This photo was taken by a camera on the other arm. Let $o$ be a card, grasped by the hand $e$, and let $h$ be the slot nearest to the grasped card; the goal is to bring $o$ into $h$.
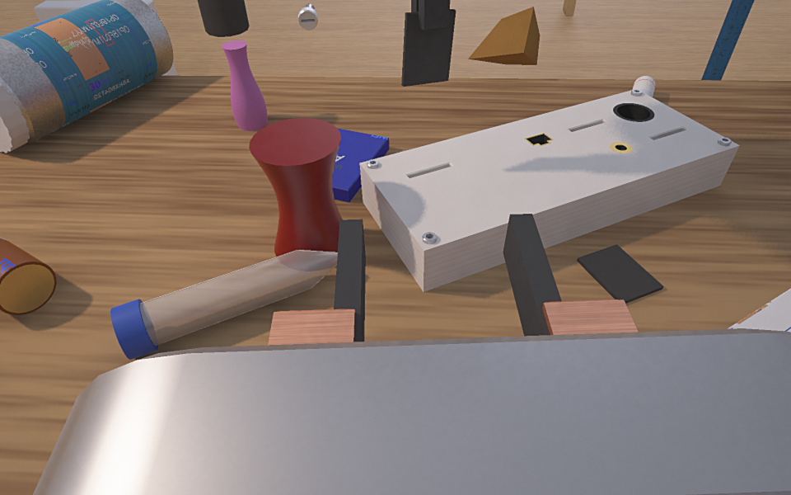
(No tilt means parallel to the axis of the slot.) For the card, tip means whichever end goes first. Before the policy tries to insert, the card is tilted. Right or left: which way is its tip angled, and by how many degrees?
Left, 3.8 degrees
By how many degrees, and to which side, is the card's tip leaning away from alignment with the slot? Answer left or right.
3.8 degrees, left
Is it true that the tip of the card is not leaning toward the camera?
No
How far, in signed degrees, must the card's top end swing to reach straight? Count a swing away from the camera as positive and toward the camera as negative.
-4.1°
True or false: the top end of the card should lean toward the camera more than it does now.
True
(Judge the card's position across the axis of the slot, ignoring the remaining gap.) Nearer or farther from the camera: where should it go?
nearer
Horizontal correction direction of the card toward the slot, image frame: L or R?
R
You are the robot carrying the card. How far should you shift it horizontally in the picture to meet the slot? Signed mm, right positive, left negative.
+3.1 mm
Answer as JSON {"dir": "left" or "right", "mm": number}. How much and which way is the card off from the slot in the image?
{"dir": "left", "mm": 3.1}
